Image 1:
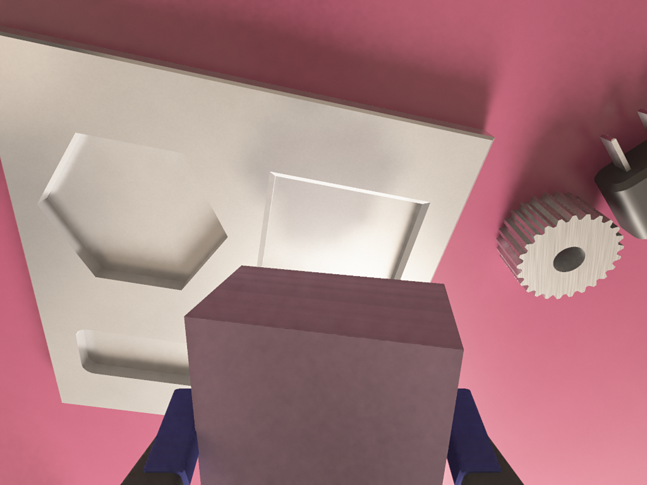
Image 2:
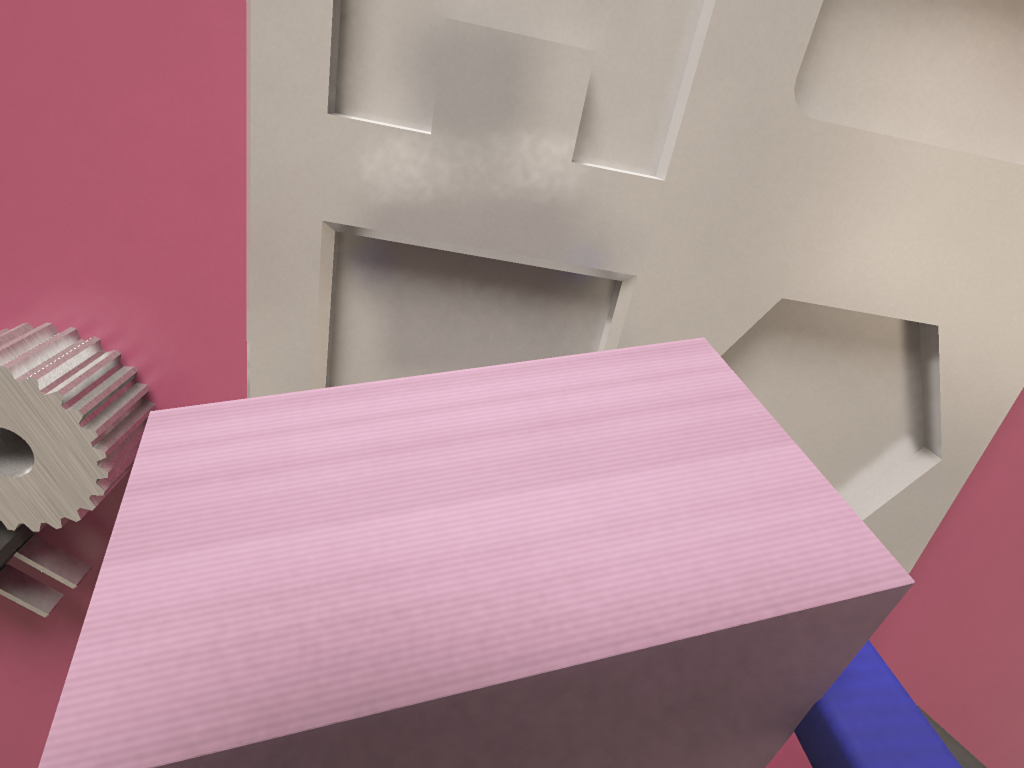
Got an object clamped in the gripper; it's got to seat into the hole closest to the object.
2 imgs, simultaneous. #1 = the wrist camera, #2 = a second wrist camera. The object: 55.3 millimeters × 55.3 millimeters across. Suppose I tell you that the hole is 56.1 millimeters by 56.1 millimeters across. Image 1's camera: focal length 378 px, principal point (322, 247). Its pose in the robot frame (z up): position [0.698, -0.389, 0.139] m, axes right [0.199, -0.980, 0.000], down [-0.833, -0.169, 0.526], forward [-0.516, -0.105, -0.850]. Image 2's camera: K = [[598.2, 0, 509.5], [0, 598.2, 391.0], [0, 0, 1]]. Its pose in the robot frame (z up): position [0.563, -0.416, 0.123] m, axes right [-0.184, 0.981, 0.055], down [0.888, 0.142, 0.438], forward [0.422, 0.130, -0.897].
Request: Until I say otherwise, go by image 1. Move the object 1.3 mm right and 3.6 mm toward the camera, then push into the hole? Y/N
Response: No. Swing the object's tail end 10 degrees right and 15 degrees away from the camera, pivoting on its leading end. Twist it 11 degrees clockwise, as seen from its tail end. Then make that move, and push it straight in.
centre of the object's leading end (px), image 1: (334, 361)
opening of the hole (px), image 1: (334, 255)
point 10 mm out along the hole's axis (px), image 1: (334, 269)
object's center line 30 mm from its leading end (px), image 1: (313, 441)
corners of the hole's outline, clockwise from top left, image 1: (274, 177), (423, 206), (381, 316), (257, 297)
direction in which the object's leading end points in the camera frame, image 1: [0.19, -0.30, 0.94]
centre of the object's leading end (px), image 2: (461, 539)
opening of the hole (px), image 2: (461, 390)
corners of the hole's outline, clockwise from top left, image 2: (332, 233), (624, 284), (561, 513), (317, 484)
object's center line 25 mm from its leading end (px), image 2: (507, 745)
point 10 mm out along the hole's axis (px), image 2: (460, 413)
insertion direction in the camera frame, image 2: [-0.06, -0.44, 0.90]
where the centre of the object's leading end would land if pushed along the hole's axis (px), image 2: (465, 374)
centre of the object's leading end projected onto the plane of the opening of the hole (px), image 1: (331, 262)

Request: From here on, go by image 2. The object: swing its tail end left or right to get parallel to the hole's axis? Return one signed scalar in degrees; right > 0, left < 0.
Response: -12

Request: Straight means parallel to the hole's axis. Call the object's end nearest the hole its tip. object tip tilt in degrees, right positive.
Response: -12
